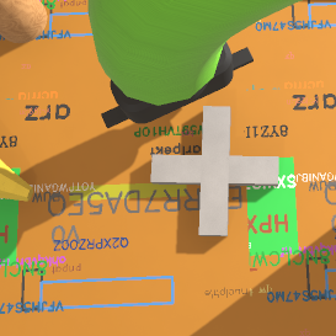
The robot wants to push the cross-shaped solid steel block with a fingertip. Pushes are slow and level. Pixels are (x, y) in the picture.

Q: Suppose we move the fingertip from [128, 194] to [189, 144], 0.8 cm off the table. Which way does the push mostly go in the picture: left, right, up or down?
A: right

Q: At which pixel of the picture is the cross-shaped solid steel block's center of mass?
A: [215, 170]

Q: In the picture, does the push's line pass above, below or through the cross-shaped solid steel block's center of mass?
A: Above it

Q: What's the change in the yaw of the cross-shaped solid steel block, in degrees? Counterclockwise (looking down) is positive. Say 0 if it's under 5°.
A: -30
